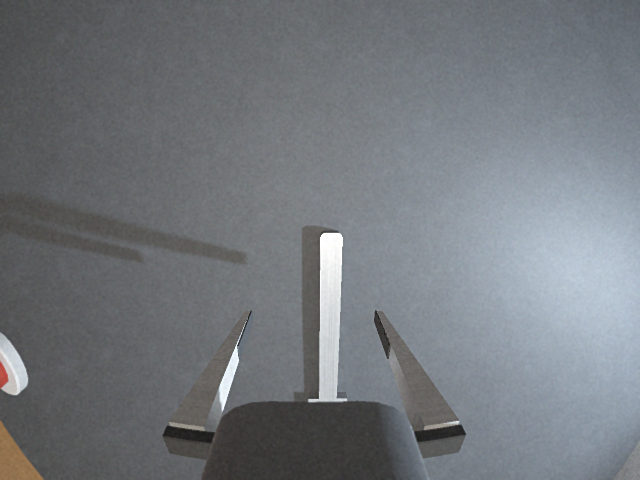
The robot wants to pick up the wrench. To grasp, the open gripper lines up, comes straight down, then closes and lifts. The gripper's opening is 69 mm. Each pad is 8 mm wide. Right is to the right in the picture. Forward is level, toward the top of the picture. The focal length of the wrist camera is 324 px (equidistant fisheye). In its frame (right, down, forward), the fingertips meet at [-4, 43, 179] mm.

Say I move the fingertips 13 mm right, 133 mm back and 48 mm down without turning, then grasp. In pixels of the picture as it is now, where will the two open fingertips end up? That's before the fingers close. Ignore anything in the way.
[290, 420] and [367, 419]

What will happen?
It's held firmly, and lifts cleanly.

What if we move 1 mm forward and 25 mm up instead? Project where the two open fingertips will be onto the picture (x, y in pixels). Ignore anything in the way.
[244, 336] and [382, 336]

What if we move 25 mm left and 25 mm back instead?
[216, 349] and [329, 352]

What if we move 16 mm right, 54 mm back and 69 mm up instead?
[275, 477] and [417, 470]

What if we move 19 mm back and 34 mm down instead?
[263, 317] and [364, 317]

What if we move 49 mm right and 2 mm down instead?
[339, 314] and [452, 310]

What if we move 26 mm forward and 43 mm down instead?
[261, 251] and [365, 251]

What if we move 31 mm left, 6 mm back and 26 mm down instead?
[215, 305] and [319, 306]

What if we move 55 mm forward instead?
[246, 221] and [379, 221]
